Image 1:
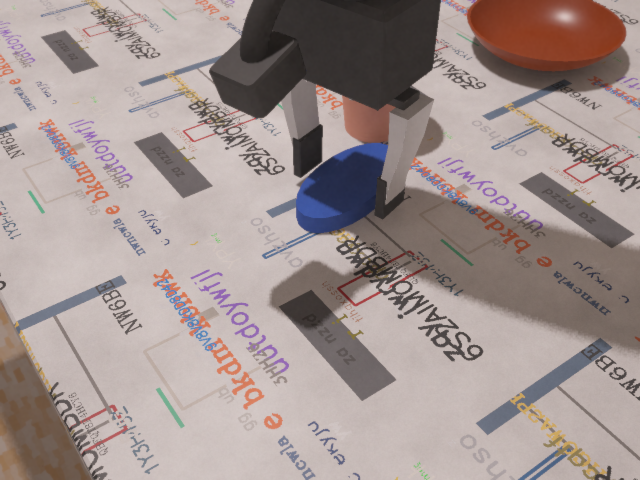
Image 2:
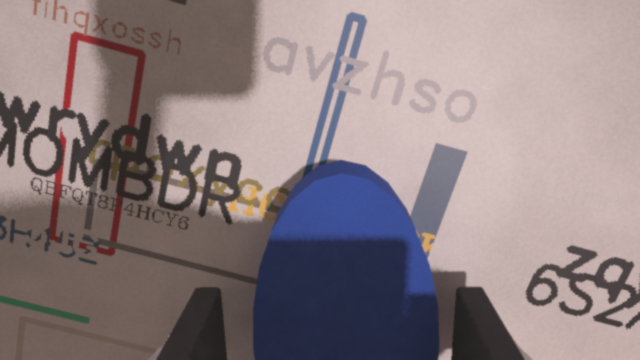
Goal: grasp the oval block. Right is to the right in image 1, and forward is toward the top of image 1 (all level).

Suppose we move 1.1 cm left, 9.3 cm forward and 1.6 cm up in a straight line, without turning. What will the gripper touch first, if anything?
The oval block
